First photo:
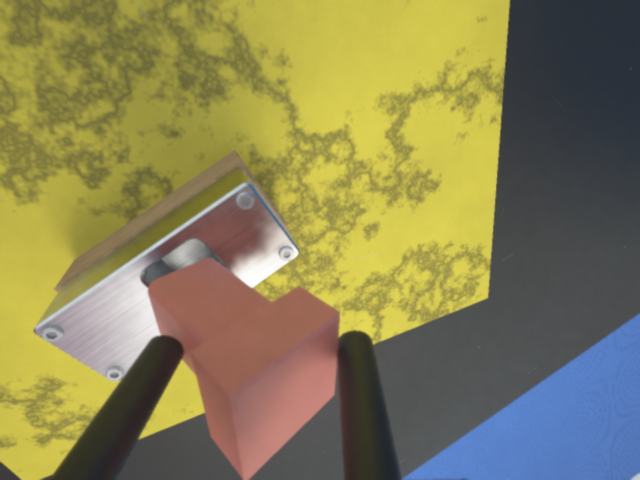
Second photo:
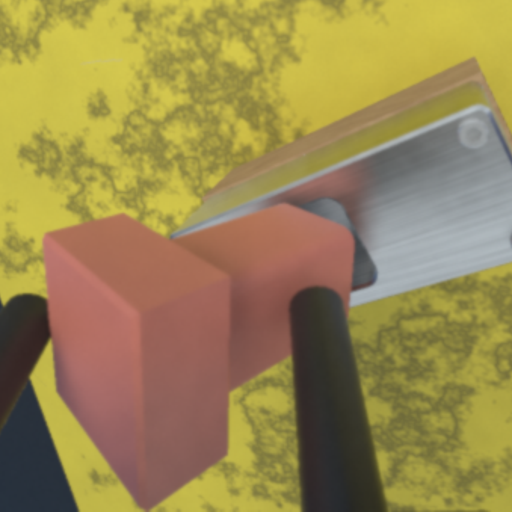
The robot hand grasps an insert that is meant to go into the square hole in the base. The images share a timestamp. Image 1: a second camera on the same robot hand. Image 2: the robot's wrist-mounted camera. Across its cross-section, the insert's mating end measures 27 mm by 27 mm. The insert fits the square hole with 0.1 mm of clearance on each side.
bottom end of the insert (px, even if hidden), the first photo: (187,295)
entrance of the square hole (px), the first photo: (190,278)
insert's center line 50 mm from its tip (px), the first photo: (268,371)
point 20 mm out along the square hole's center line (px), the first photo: (189,307)
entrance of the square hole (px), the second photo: (313,253)
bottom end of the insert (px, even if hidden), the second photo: (312,260)
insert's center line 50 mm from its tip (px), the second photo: (144,335)
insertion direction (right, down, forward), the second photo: [0.32, -0.32, 0.89]
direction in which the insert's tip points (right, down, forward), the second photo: [0.73, -0.15, 0.66]
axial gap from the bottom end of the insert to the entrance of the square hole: 8.0 mm
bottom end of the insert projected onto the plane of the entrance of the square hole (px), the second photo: (319,246)
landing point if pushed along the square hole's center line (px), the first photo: (188,285)
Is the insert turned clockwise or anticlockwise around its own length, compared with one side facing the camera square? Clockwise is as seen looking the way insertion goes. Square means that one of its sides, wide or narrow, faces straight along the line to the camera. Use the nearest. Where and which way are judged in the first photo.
clockwise
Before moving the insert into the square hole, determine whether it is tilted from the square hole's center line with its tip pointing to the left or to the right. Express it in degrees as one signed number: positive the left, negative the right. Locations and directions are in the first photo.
28.9
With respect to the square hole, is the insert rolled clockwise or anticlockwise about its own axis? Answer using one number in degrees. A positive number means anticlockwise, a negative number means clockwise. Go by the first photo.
-29.0
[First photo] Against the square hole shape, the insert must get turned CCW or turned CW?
CCW
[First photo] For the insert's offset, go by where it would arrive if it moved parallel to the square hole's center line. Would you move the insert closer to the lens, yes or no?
Yes
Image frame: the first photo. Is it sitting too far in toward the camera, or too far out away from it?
Too far out away from it
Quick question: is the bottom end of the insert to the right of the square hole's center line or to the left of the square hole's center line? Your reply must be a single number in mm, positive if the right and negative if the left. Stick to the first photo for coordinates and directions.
-0.9
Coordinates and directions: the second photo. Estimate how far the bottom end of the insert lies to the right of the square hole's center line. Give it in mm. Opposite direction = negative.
0.4
